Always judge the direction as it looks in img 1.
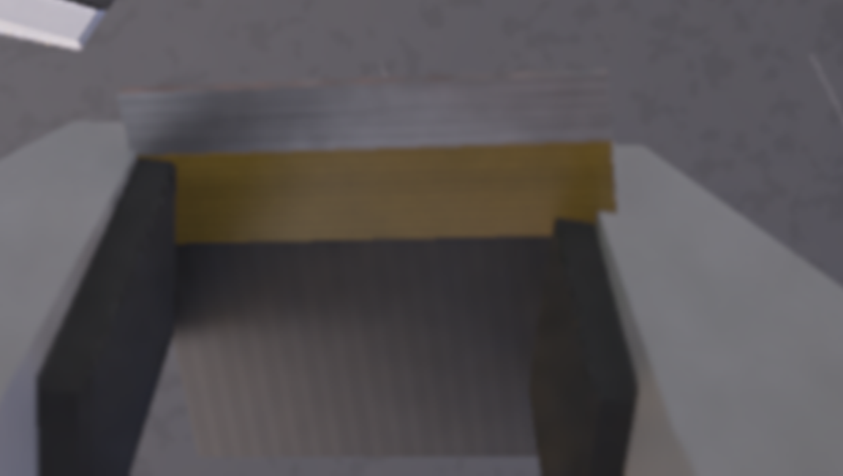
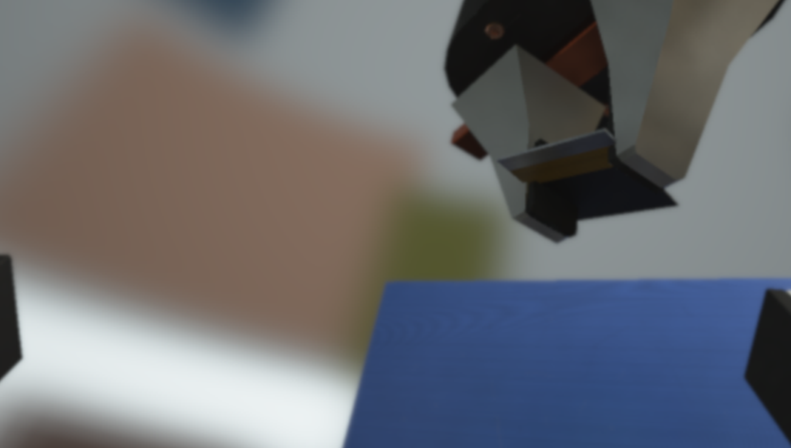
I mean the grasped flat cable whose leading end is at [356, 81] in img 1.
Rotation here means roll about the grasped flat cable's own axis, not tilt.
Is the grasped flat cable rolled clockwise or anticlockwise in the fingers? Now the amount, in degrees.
10° clockwise

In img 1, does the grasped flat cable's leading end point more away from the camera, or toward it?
toward
